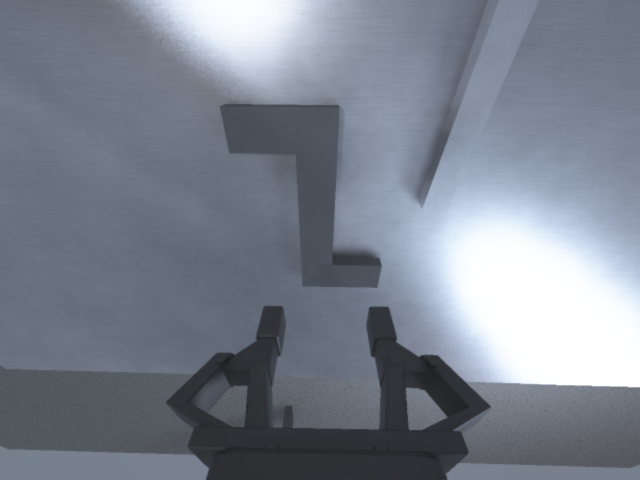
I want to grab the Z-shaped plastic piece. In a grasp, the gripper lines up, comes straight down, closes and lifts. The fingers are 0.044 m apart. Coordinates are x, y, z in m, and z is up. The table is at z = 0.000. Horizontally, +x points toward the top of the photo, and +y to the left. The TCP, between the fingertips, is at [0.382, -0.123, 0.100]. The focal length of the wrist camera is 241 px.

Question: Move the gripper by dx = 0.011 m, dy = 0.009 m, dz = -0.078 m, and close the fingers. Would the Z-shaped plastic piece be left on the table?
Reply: Yes.

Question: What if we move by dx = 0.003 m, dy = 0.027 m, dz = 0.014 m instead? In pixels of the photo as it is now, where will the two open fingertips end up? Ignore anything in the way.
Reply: [223, 335] and [314, 336]

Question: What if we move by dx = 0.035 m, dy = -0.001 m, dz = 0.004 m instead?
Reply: [278, 273] and [378, 273]
